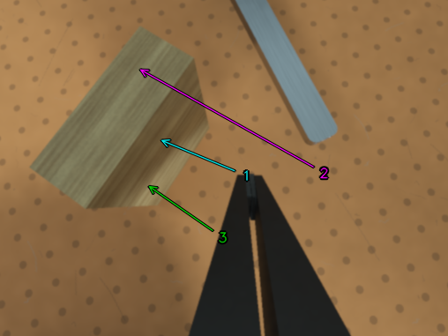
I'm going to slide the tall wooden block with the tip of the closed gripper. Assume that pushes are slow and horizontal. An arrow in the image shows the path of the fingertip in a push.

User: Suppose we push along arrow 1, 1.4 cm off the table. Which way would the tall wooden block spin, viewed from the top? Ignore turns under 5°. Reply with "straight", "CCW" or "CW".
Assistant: CCW
